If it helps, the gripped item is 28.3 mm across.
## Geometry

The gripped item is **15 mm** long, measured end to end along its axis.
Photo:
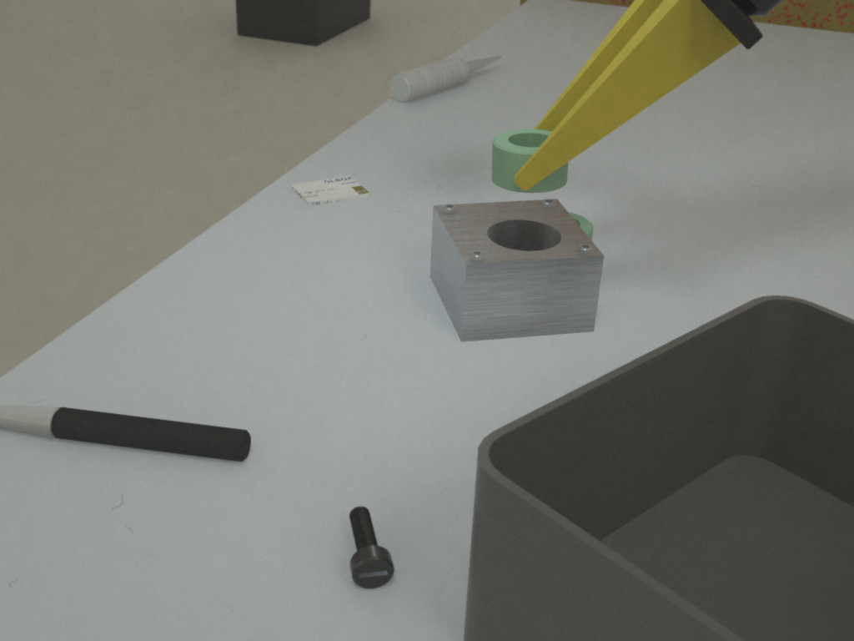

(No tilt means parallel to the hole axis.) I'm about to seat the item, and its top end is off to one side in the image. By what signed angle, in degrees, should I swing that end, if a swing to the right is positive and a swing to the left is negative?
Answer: 2°
